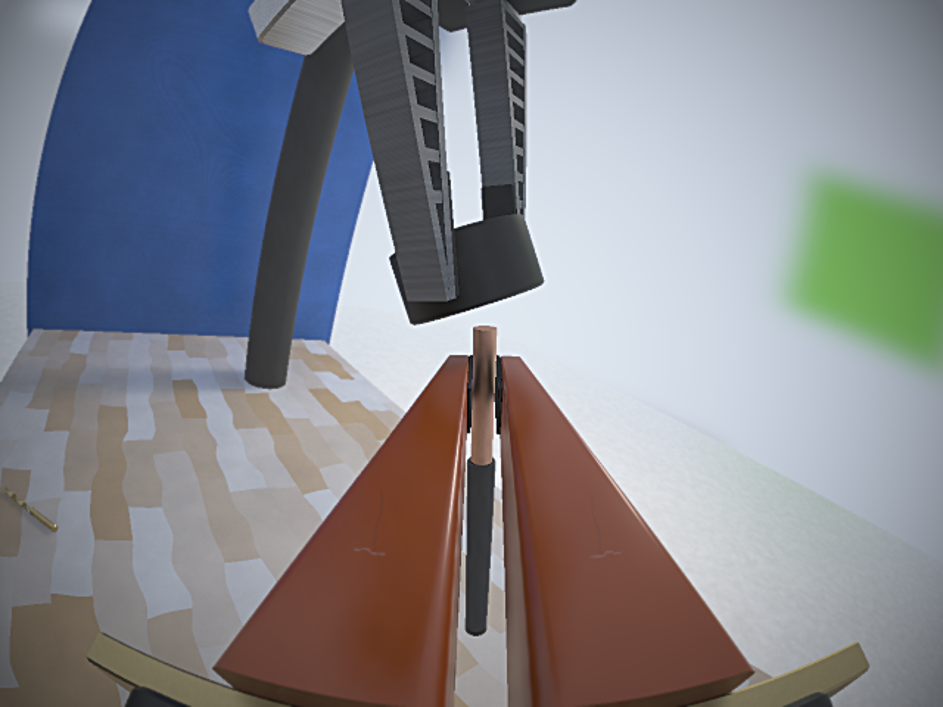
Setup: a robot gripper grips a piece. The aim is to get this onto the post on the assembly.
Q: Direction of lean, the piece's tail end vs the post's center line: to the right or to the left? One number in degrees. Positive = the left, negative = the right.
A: 19
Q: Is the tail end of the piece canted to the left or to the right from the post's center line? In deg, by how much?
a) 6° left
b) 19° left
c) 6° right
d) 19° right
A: b
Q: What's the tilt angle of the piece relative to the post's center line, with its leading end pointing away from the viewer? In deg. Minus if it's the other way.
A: -6
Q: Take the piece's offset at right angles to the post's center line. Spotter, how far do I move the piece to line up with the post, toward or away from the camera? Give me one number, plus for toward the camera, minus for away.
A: -3.7 mm
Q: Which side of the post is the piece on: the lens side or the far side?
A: the lens side
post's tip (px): [485, 327]
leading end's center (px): [477, 303]
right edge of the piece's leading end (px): [544, 283]
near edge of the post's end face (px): [485, 330]
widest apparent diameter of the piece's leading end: 141 px
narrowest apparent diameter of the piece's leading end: 7 px
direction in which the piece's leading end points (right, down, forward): [0.30, 0.94, 0.16]
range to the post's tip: 13.0 cm
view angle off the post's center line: 78°
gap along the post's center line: 8.0 mm
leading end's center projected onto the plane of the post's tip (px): [477, 330]
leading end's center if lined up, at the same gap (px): [485, 302]
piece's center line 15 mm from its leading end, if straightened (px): [478, 253]
